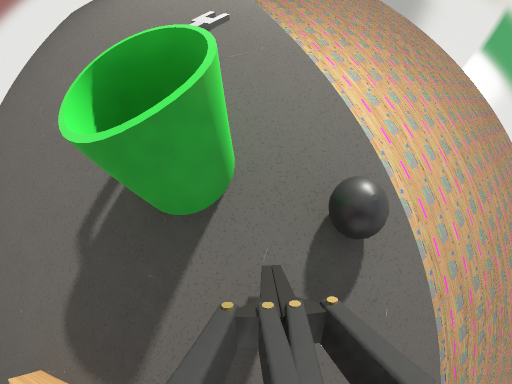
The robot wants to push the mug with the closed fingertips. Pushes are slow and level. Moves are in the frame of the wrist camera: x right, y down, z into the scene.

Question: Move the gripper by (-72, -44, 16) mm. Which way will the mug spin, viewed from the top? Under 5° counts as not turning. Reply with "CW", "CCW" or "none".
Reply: CW

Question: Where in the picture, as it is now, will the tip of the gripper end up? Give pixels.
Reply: (163, 202)

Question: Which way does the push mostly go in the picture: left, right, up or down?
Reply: left

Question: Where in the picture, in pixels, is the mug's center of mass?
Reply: (163, 129)
